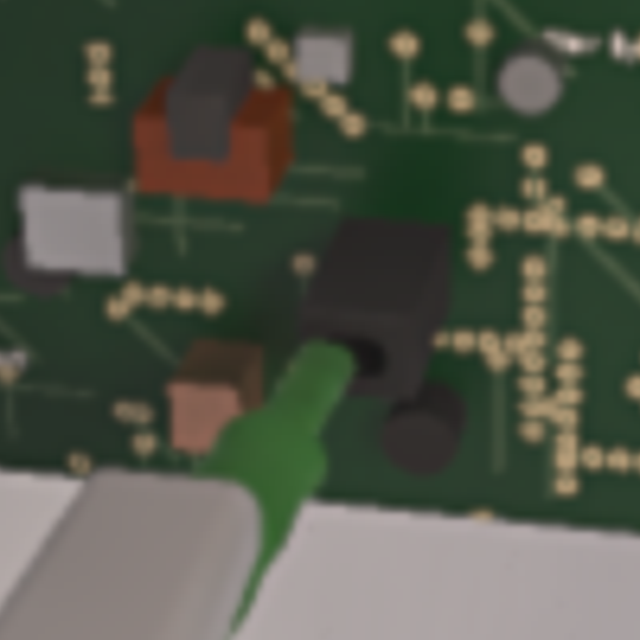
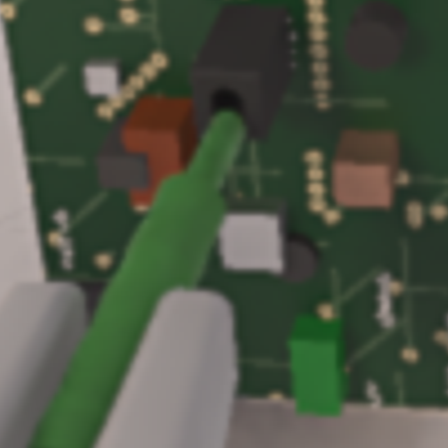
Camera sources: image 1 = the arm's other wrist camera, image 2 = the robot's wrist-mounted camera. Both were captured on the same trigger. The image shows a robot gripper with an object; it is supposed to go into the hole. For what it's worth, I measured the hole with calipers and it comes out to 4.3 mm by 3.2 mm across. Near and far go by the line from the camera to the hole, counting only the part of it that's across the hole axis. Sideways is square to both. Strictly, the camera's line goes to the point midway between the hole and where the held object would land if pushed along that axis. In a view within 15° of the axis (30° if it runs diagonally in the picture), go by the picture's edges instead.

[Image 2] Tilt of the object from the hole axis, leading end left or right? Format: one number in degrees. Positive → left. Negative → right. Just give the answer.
-1

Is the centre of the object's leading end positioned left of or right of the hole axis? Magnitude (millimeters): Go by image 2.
right, 0.9 mm

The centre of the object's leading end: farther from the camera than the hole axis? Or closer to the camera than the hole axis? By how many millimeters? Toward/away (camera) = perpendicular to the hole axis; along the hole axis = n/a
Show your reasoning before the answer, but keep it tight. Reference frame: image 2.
Image 2: leading end at (229, 127), hole at (226, 108)
Image 1: leading end at (326, 361), hole at (354, 357)
Let g be the gap along the axis, d the offset away from image 2's camera, and s the offset to the right in image 2
s ≈ 0.9 mm
In image 2 it looks 1.6 mm out along the axis: 0.58 g + 0.81 d = 1.6
In image 1 it looks -1.6 mm across the axis (right is positive): -1.0 d - 0.06 s = -1.6
Solving: g = 0.6 mm, d = 1.5 mm
=> farther, 1.5 mm

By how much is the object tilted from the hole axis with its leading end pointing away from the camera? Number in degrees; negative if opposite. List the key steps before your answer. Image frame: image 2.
Leading end at (229, 127)
30 mm back along its center line: (121, 350)
If it were straight, that would be at (134, 338)
The difference has a component of 16.7 px farther from the camera
At about 9.74 px/mm, that's 16.7 / 9.74 = 1.7 mm
Its tail end leans asin(1.7 / 30) = 3° that way, so its leading end points closer to the camera
=> -3
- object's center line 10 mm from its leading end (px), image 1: (278, 440)
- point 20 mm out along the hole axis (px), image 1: (273, 538)
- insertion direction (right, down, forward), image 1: [0.13, -0.42, 0.90]
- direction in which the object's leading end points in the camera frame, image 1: [0.17, -0.38, 0.91]
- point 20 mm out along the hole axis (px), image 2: (167, 238)
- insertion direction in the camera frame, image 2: [0.13, -0.45, 0.88]
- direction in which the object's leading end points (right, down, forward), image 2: [0.17, -0.49, 0.85]
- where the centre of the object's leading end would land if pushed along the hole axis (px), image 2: (230, 124)
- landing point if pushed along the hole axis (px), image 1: (328, 357)

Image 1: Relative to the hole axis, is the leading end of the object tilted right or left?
right

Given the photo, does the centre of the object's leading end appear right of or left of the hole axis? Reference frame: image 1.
left
